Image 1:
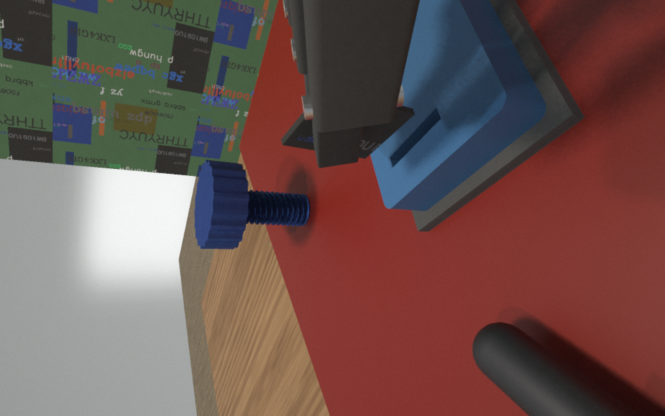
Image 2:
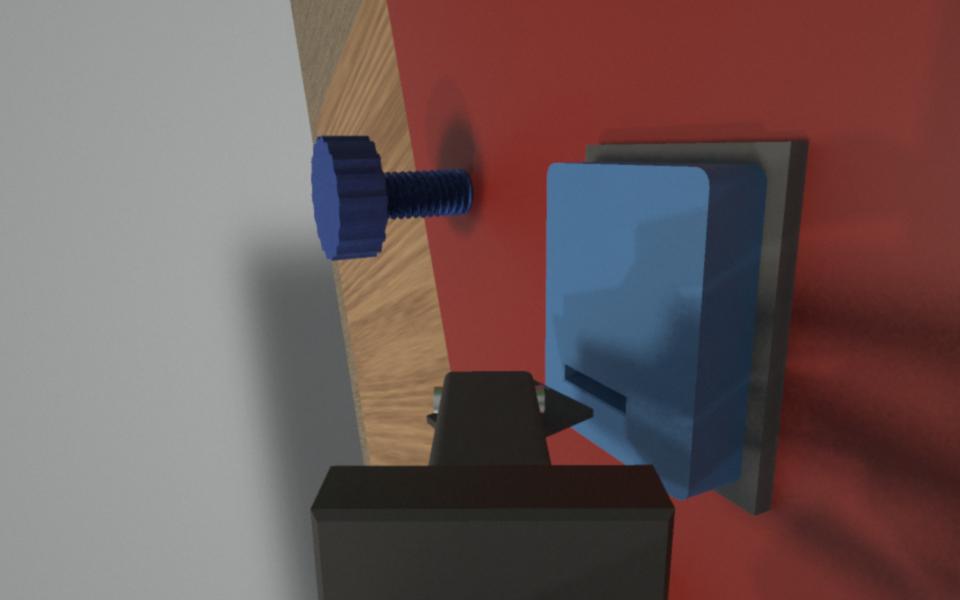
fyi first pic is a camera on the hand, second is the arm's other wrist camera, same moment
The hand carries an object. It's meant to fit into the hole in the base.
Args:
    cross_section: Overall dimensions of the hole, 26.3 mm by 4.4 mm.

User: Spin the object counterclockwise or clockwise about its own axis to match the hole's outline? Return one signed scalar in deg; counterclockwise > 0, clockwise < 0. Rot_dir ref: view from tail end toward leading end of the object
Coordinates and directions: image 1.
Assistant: 1

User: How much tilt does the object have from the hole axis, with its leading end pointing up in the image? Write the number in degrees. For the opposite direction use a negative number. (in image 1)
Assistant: -2

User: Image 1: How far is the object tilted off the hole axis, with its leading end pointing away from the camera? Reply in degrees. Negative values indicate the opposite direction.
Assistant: 8

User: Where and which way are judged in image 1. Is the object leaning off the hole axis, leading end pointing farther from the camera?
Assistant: yes

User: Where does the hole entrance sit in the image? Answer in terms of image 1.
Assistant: [412, 139]

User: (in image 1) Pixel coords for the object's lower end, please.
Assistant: [388, 135]

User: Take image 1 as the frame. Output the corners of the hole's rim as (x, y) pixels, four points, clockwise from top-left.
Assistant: [435, 107], [439, 118], [391, 167], [388, 157]

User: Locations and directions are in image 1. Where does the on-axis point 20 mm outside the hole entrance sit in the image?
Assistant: [359, 130]

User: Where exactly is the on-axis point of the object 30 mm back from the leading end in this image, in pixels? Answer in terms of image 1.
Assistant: [308, 117]

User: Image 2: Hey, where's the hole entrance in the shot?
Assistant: [591, 387]

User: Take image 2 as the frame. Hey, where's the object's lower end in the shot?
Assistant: [560, 395]

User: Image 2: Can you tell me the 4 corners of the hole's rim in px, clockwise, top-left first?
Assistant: [563, 364], [625, 397], [624, 414], [563, 379]

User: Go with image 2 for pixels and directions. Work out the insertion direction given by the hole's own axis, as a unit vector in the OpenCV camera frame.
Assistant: [0.90, -0.12, 0.43]

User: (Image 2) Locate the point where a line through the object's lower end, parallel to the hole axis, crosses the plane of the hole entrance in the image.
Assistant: [592, 388]

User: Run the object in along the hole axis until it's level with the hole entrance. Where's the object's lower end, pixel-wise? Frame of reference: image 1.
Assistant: [412, 139]
